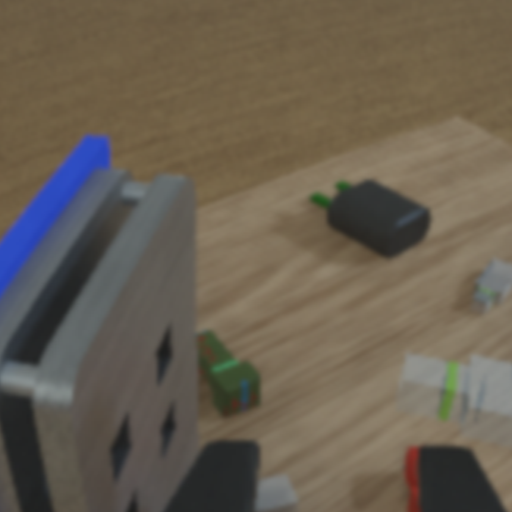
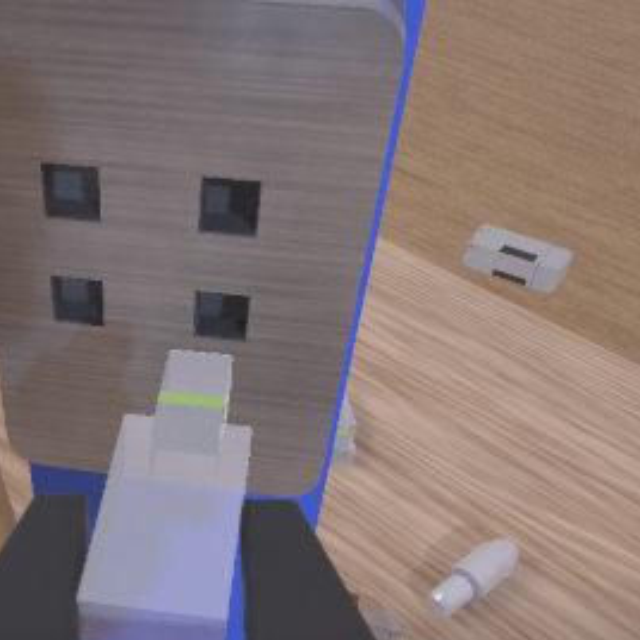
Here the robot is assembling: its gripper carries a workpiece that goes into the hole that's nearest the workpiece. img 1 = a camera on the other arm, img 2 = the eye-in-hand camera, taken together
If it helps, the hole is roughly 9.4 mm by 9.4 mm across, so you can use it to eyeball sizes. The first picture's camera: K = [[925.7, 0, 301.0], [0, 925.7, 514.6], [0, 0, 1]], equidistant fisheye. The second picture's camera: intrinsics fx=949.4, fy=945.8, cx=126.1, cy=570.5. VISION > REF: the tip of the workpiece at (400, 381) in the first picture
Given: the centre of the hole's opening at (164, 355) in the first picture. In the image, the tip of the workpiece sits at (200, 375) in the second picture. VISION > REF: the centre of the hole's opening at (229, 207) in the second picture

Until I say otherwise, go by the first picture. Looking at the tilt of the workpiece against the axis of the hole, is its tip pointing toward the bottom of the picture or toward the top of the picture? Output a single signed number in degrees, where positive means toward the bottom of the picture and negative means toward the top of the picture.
0

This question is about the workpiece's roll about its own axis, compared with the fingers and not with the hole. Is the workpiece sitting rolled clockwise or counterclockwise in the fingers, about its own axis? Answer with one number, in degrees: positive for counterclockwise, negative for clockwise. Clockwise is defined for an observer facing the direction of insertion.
0

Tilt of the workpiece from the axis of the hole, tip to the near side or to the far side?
Near side

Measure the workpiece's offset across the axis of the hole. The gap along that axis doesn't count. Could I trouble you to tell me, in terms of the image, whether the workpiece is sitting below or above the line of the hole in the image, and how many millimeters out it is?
Above, 3.1 mm

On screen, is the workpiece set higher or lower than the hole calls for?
higher
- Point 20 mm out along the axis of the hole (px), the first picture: (259, 371)
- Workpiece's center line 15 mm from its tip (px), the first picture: (474, 396)
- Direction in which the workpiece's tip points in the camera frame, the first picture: [-0.98, -0.19, 0.03]
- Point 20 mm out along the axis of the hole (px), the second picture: (212, 273)
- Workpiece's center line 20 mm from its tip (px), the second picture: (179, 482)
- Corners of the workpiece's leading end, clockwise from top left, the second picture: (171, 349), (231, 355), (227, 400), (170, 395)
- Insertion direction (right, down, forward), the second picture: [0.20, -0.75, 0.63]
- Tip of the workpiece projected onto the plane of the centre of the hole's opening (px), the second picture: (242, 196)
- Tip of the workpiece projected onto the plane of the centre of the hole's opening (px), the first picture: (167, 340)

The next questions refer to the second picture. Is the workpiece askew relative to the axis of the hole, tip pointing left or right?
Left

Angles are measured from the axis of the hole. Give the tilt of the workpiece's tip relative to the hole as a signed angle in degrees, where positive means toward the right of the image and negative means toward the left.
-2°
